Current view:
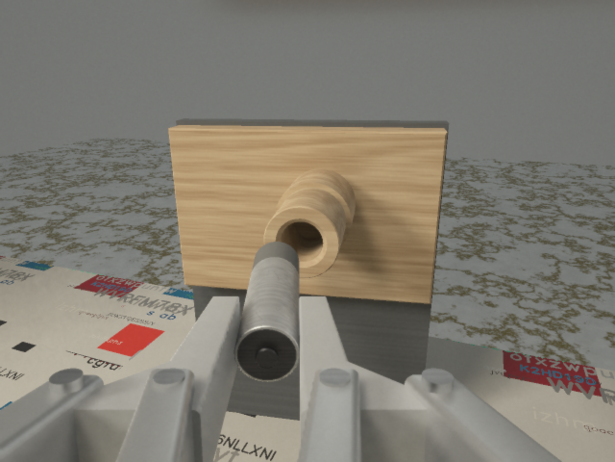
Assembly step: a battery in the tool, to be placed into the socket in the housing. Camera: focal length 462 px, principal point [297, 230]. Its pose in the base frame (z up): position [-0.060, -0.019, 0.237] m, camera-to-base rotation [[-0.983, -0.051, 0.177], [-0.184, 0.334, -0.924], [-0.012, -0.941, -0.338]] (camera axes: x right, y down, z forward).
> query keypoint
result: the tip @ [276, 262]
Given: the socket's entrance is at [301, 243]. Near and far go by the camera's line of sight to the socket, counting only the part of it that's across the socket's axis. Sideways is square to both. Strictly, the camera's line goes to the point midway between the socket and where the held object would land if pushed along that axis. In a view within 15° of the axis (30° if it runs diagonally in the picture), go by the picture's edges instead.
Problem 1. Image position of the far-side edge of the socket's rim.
[291, 260]
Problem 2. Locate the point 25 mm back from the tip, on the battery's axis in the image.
[272, 299]
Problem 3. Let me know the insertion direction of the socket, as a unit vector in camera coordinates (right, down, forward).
[0.18, -0.33, 0.92]
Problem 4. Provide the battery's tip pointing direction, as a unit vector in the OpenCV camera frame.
[0.00, -0.34, 0.94]
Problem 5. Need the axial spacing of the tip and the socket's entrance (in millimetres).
17.1 mm
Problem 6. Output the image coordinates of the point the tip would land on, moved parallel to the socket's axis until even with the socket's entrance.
[287, 242]
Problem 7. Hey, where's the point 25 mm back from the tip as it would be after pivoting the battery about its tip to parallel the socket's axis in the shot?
[255, 299]
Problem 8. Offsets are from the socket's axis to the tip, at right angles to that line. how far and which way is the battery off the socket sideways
4.3 mm left
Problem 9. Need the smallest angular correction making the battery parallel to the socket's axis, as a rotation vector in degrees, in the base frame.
[0, 0, -11]
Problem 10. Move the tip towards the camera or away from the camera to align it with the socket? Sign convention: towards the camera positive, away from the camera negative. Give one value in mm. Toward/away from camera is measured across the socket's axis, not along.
+2.1
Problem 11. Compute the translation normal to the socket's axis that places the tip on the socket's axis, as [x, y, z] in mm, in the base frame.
[-4.7, 0.0, 0.0]
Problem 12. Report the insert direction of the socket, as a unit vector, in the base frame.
[0.00, -1.00, 0.00]
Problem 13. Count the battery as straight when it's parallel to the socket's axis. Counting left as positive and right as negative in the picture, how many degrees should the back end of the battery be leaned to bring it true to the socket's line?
9.5°
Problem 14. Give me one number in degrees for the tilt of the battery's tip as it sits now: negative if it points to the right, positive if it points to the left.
+9.5°
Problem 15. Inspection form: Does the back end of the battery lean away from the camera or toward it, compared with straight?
The back end leans 4.8° toward the camera.
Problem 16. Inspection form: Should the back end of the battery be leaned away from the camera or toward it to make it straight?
The back end should be leaned 4.8° away from the camera.
